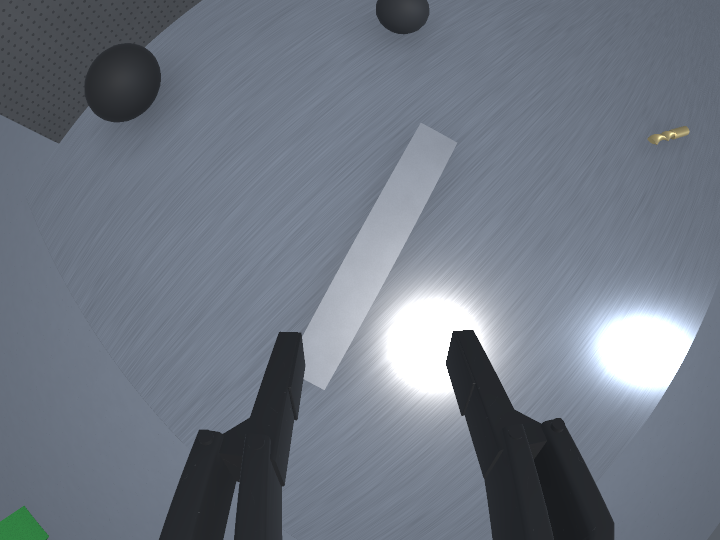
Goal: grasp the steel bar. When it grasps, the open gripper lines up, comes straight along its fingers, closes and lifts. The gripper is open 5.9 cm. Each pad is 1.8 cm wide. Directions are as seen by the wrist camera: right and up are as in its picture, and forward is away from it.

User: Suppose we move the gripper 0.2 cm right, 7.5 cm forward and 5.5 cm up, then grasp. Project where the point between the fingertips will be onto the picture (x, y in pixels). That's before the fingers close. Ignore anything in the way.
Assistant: (374, 232)

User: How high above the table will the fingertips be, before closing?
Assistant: 1.7 cm

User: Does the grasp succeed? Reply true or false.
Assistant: false

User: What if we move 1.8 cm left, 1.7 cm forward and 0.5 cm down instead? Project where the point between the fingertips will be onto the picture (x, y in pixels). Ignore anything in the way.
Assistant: (336, 351)

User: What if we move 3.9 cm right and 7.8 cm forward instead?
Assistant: (432, 319)

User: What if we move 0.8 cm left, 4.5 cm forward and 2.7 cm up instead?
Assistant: (358, 278)

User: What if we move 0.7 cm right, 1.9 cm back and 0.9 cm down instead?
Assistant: (400, 385)

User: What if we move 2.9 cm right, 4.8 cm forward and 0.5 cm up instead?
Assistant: (425, 320)

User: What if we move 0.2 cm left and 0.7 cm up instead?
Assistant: (373, 331)

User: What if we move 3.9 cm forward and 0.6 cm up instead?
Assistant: (373, 319)
